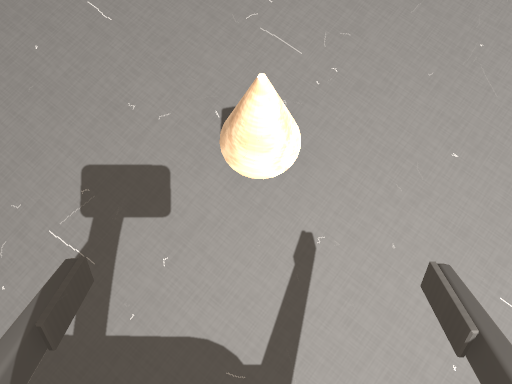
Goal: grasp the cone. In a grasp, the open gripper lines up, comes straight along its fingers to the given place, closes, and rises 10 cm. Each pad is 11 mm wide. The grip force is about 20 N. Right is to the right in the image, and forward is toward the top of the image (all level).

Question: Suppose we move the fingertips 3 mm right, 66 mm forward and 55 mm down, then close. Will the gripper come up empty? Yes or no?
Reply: Yes
